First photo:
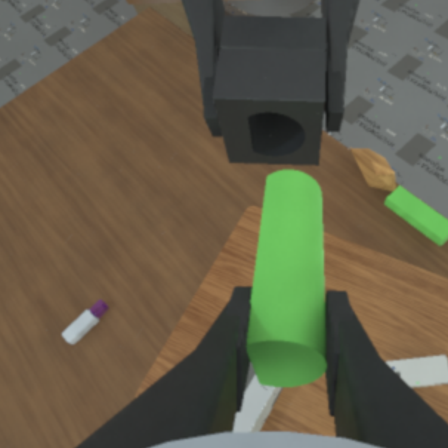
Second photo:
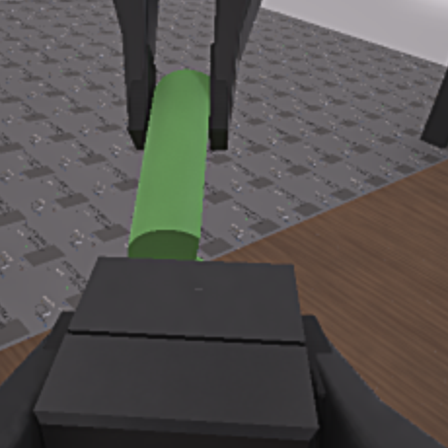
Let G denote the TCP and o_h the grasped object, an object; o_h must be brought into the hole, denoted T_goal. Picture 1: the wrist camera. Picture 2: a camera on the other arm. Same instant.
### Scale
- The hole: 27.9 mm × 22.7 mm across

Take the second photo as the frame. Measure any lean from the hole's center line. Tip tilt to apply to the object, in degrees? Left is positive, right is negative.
+3.2°
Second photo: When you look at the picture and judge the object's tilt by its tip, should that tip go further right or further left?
The tip should go further left.
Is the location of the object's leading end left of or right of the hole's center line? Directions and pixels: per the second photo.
Left
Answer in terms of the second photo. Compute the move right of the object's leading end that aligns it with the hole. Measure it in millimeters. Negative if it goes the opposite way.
+8.9
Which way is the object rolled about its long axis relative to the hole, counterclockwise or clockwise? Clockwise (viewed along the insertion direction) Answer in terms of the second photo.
Counterclockwise
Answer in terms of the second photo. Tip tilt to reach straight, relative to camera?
21.1° toward the camera.
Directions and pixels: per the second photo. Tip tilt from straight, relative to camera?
21.1° away from the camera.
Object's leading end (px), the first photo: [289, 196]
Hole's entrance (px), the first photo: [271, 135]
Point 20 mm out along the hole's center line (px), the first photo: [268, 177]
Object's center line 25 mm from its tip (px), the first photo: [286, 243]
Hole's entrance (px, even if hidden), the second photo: [194, 334]
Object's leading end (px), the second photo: [171, 257]
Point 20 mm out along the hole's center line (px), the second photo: [200, 284]
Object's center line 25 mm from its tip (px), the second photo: [178, 191]
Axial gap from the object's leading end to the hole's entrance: 29.5 mm
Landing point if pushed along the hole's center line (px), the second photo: [157, 325]
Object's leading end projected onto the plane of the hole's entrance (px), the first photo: [292, 133]
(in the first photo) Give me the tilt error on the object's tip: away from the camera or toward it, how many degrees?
Away from the camera, 21.3°
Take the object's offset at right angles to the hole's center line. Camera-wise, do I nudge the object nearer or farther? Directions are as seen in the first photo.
farther
